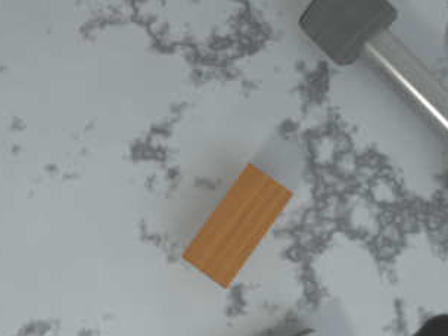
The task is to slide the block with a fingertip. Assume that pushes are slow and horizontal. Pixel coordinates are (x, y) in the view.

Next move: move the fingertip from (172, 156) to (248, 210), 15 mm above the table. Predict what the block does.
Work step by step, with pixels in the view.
In the view, it goes mostly right.
The center of mass is at (236, 227).
The push's line passes above the center of mass.
Pushing right, above the center of mass, turns it clockwise.
Answer: It slides, and turns clockwise by about 35° (seen from above).
